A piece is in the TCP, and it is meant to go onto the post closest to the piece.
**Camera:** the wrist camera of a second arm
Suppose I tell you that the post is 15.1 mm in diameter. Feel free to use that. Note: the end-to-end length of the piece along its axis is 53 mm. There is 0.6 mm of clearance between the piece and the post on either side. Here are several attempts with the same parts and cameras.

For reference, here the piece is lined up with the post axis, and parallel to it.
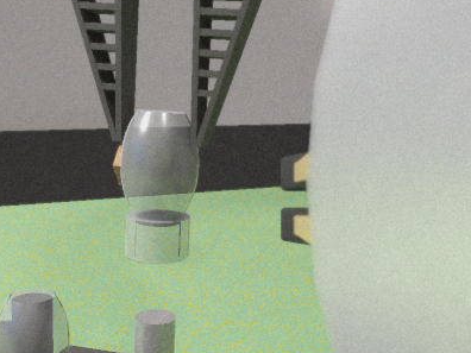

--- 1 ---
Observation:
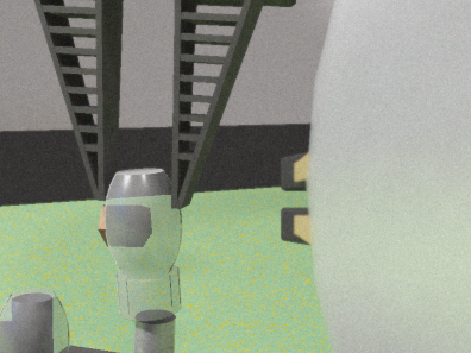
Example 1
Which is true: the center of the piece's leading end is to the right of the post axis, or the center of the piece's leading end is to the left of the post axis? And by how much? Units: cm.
0.2 cm left

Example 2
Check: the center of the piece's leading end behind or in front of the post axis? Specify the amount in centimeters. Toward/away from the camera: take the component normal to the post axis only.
0.1 cm behind
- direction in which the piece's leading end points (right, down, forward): [0.03, 0.98, 0.20]
